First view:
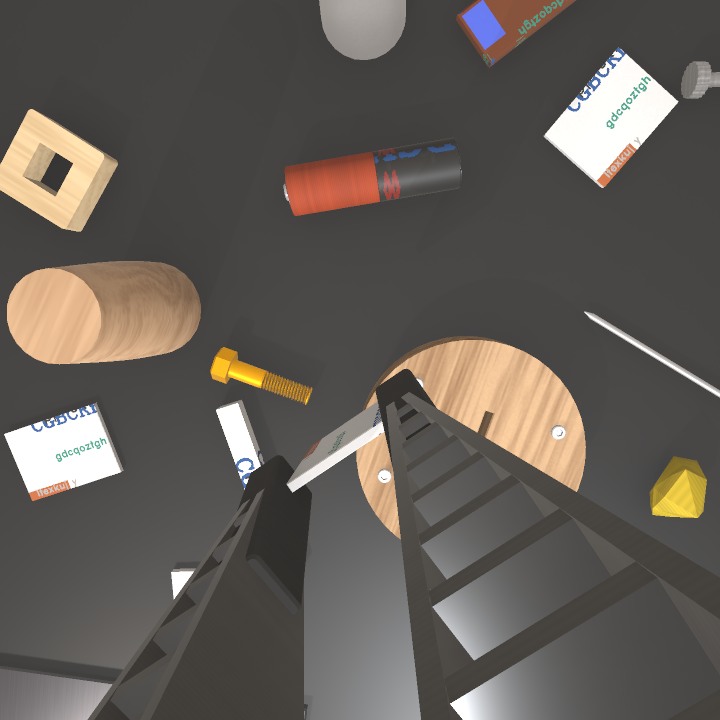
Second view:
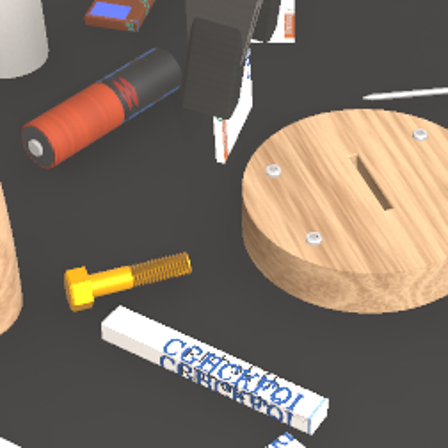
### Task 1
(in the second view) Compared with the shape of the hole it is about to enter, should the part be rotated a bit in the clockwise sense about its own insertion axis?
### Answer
No
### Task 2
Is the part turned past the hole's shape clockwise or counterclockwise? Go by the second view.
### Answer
clockwise
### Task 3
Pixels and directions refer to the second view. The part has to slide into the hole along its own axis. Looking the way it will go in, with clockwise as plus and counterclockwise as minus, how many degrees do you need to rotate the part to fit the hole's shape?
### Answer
-37°
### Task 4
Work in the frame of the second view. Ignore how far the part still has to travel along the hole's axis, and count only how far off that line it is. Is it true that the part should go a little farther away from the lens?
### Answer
Yes
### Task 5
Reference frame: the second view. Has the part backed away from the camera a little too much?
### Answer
No
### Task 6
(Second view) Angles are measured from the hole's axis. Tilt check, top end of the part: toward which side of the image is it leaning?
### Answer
Left
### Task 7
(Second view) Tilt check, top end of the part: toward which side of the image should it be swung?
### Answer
Right
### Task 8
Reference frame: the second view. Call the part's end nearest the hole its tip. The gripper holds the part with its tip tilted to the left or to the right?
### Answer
The tip is tilted to the right.
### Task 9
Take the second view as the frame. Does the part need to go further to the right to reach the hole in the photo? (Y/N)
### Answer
Y
